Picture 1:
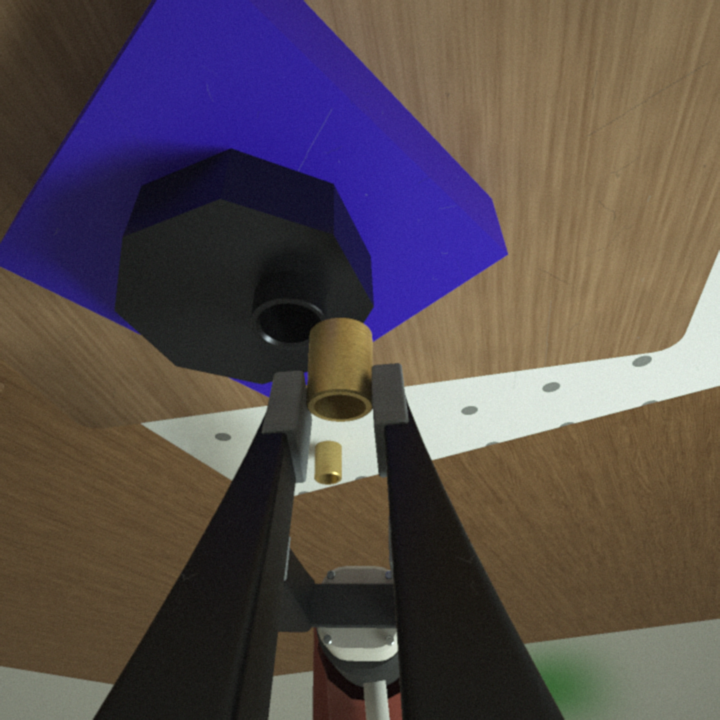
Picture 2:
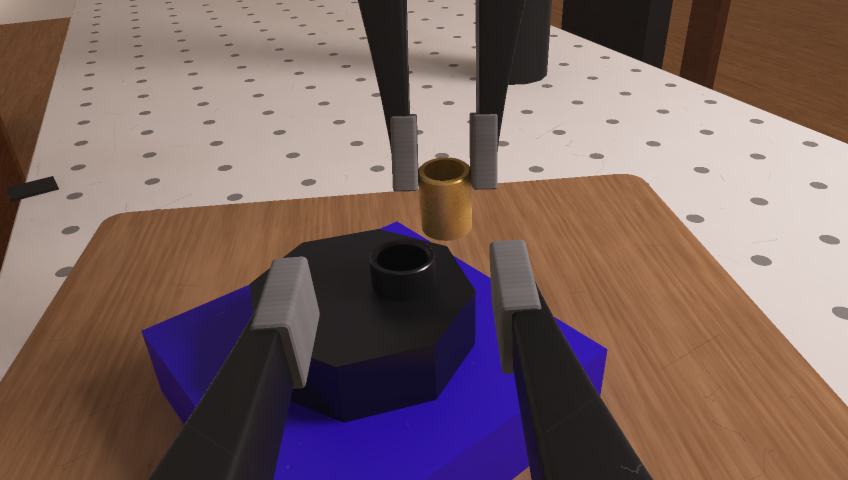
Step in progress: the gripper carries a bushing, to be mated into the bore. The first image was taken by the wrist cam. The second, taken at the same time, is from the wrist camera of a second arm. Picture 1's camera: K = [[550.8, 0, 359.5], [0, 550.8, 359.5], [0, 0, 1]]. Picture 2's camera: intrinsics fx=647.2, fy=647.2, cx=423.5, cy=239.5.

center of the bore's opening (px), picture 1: [289, 326]
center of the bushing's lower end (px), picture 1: [340, 336]
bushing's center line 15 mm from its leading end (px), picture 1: [340, 377]
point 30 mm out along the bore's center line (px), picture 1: [284, 401]
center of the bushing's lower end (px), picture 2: [446, 225]
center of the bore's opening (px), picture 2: [402, 255]
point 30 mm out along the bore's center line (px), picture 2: [398, 186]
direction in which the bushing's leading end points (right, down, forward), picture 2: [0.06, 0.80, 0.60]
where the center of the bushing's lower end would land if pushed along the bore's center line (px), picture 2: [447, 248]
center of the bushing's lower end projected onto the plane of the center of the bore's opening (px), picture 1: [340, 312]

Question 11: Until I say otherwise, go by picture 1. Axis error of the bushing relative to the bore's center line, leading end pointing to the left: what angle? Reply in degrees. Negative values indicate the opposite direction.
-1

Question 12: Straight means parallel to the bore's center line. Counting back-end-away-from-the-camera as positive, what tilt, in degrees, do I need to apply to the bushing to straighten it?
-5 degrees

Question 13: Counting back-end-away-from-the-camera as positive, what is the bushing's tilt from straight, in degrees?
5 degrees

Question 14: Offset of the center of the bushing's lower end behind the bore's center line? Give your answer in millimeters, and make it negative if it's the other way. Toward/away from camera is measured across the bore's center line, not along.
-7.4

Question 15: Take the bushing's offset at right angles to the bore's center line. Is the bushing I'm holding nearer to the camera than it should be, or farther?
It's nearer than it should be.

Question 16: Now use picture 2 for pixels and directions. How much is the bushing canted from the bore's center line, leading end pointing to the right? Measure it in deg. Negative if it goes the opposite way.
2
